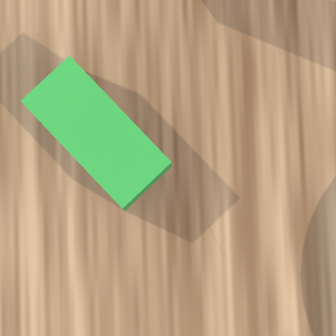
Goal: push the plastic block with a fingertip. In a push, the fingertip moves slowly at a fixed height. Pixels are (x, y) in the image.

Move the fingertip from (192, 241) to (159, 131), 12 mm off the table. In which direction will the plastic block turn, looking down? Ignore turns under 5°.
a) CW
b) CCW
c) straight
b
